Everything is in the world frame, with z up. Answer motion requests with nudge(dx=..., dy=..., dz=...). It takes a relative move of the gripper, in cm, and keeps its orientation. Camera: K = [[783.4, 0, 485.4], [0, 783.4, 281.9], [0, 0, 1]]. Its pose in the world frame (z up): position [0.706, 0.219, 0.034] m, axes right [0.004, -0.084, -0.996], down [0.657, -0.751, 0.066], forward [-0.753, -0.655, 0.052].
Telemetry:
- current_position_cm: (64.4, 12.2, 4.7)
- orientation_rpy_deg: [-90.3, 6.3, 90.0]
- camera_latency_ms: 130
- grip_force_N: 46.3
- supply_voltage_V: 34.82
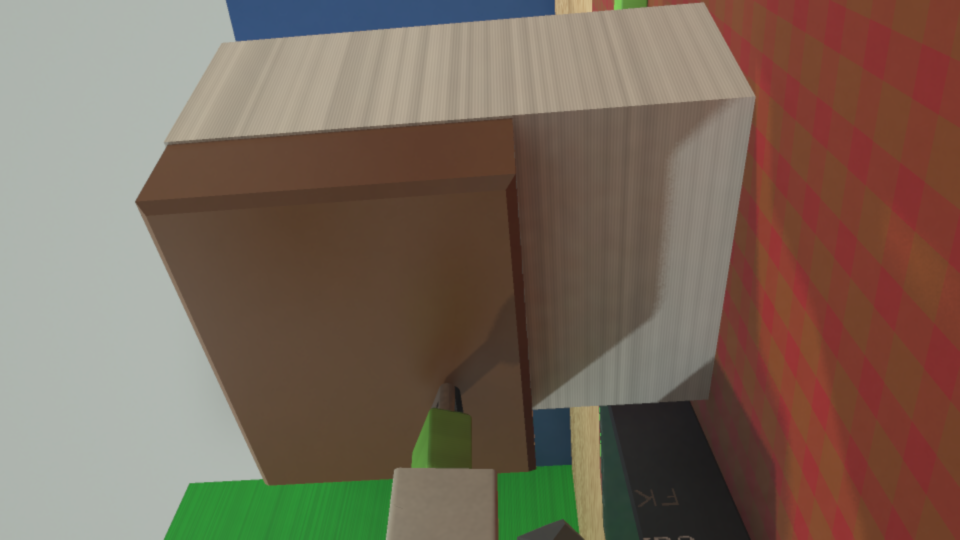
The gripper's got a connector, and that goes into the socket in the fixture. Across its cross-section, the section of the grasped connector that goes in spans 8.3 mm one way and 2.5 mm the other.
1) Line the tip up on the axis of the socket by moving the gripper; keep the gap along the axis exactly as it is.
nudge(dx=0.0, dy=-0.2, dz=-0.1)
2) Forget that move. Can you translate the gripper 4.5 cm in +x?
nudge(dx=4.5, dy=0.0, dz=0.0)
